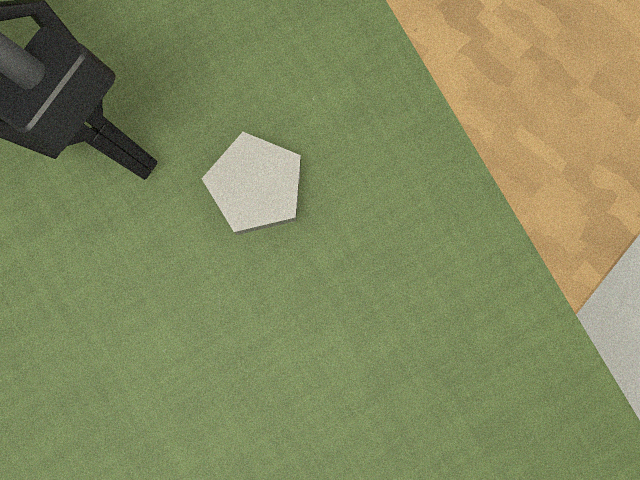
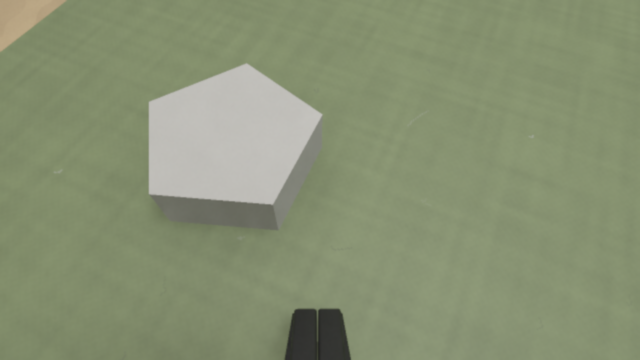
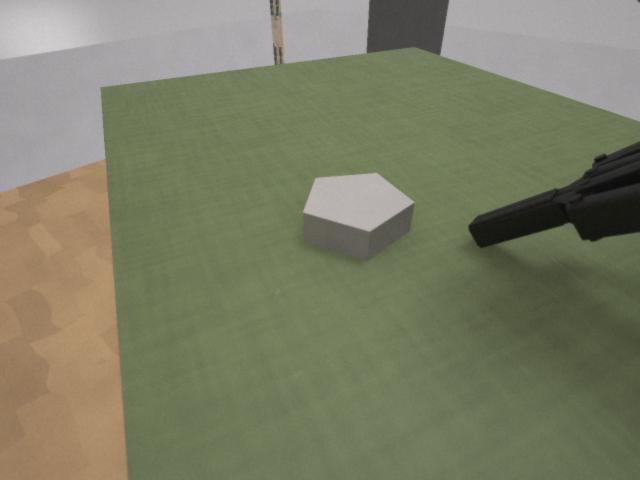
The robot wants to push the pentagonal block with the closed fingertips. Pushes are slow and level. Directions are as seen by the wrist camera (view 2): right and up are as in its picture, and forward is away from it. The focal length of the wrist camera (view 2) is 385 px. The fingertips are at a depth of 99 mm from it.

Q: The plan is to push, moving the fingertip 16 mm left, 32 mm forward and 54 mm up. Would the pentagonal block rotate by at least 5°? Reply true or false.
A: true

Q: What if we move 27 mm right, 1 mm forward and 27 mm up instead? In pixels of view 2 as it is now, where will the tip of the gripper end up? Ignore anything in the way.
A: (419, 225)

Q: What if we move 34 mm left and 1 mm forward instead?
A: (186, 328)
